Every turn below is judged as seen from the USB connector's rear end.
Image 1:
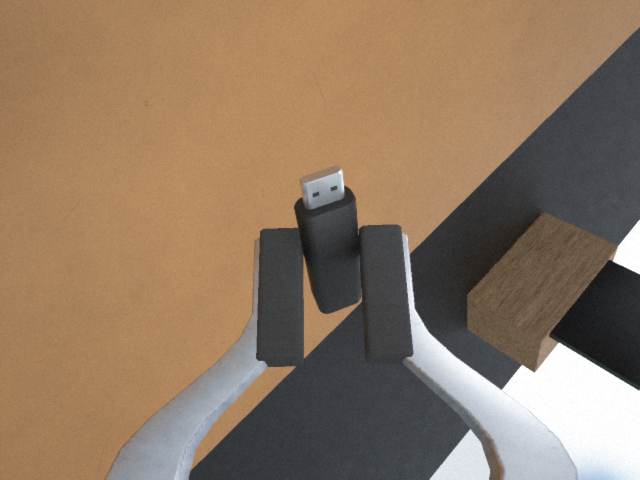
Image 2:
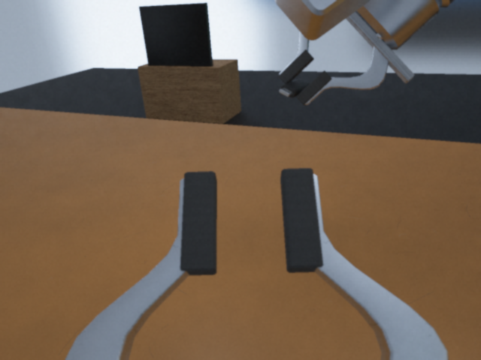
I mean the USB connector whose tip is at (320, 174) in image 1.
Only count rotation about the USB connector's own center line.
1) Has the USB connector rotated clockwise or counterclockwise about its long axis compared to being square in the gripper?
Clockwise
